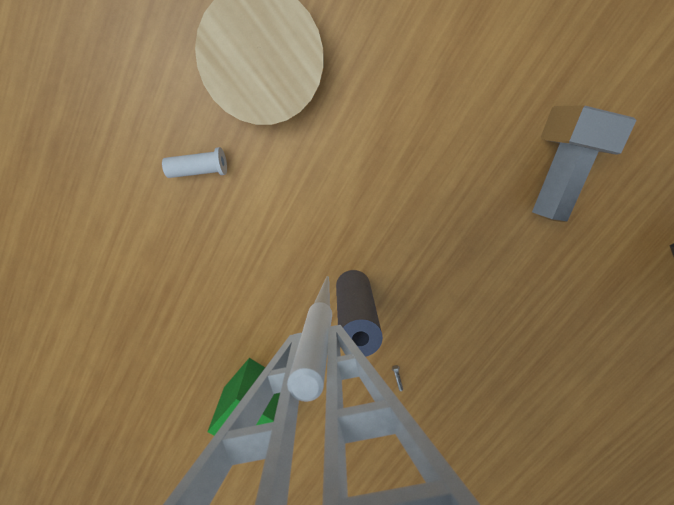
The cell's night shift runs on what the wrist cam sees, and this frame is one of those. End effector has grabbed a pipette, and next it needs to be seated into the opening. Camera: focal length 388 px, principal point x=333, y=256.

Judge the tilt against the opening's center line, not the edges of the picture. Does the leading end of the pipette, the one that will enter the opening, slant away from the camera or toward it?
away
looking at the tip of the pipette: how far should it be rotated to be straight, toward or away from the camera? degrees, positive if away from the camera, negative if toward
-9°
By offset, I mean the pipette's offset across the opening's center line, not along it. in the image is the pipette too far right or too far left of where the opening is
too far left
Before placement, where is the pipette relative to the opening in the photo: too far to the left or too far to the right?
It's too far to the left.
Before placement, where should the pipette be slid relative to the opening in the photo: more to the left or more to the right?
It should be slid more to the right.
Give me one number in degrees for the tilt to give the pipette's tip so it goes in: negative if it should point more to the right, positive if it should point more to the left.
+2°
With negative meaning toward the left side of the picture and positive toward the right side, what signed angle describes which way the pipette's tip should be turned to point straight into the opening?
-2°
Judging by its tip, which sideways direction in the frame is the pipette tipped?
Right
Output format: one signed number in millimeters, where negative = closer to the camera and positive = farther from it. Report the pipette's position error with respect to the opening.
-35
